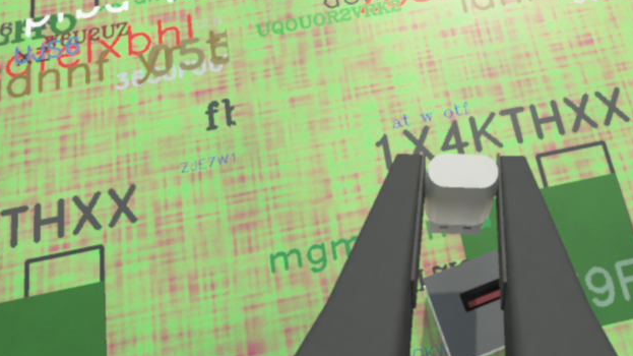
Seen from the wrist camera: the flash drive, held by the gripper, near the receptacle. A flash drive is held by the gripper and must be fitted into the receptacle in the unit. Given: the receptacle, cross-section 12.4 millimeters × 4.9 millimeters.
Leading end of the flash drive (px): x=454, y=224
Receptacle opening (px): x=485, y=293
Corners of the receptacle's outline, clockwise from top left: x=458, y=293, x=505, y=275, x=512, y=294, x=466, y=312
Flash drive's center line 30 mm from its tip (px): x=461, y=181
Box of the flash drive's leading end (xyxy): [429, 215, 479, 234]
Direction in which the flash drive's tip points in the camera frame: [-0.05, 0.37, 0.93]
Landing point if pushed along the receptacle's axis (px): x=454, y=234
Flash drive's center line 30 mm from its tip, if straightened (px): x=453, y=187

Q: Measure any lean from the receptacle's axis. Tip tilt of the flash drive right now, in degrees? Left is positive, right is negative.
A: +3°

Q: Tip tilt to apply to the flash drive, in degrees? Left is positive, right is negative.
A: -3°

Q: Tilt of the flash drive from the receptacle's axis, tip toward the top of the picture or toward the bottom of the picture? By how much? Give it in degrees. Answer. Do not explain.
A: Down, 2 deg

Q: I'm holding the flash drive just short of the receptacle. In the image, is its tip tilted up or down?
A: Down

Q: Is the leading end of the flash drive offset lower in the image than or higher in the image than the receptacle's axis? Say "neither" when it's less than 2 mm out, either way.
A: Higher

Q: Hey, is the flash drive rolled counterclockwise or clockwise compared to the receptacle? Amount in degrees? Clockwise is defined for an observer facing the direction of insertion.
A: Clockwise, 22 deg

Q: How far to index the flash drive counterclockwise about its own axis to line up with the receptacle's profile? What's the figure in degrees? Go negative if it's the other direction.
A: 22
